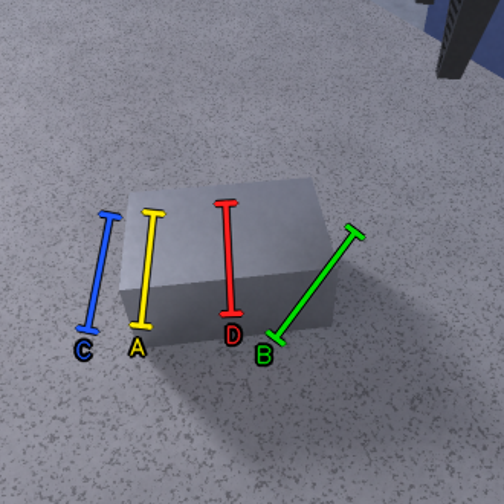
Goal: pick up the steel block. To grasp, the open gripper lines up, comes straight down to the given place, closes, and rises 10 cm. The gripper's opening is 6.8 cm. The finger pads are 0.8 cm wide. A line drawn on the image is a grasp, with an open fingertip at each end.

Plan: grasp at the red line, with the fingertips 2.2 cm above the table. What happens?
It's held firmly, and lifts cleanly.
